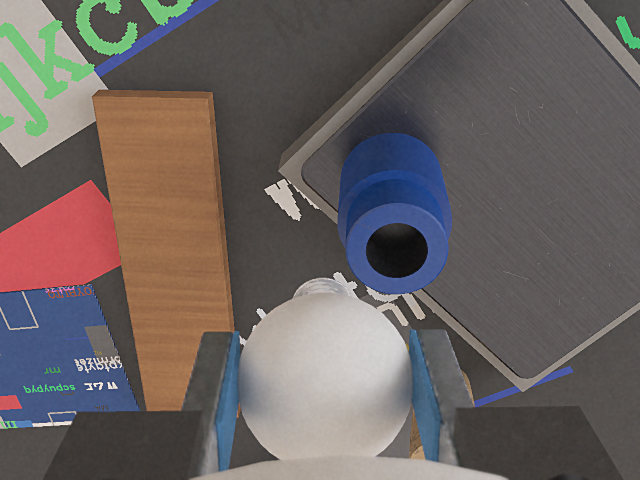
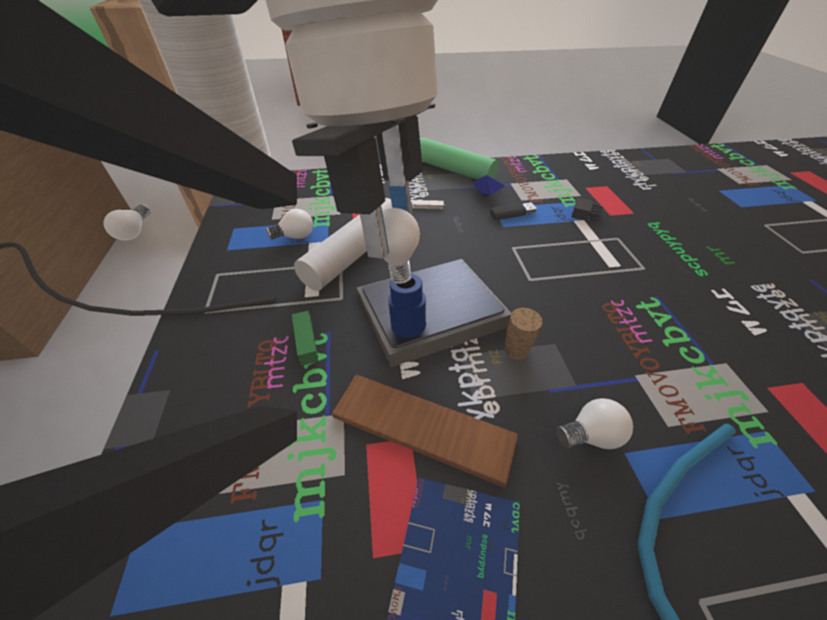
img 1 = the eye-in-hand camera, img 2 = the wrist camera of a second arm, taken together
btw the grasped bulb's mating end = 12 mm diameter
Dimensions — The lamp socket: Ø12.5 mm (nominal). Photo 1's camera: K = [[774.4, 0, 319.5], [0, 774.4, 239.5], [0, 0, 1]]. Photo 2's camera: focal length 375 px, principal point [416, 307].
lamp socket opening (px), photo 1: [396, 251]
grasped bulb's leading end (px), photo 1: [322, 304]
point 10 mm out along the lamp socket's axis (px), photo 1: [398, 275]
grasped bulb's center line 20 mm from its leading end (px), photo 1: [324, 356]
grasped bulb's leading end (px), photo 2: [401, 278]
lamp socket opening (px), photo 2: [405, 282]
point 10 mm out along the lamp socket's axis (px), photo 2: [405, 269]
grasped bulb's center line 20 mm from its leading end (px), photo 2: [396, 247]
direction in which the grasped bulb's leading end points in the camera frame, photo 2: [0.11, 0.81, 0.58]
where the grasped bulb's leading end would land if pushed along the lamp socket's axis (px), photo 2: [402, 297]
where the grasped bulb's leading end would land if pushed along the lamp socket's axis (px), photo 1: [325, 267]

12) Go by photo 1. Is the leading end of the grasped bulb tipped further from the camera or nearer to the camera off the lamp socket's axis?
further

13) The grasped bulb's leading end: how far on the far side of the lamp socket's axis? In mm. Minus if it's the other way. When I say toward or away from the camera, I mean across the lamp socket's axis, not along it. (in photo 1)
4

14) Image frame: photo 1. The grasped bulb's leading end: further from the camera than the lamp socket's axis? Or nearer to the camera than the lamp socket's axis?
further

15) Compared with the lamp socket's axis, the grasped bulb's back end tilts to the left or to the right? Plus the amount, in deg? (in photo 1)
4° right

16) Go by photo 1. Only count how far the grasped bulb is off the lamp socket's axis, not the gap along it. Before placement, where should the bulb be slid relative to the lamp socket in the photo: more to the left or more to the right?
It should be slid more to the right.

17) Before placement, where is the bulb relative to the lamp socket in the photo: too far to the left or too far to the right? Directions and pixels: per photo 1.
It's too far to the left.
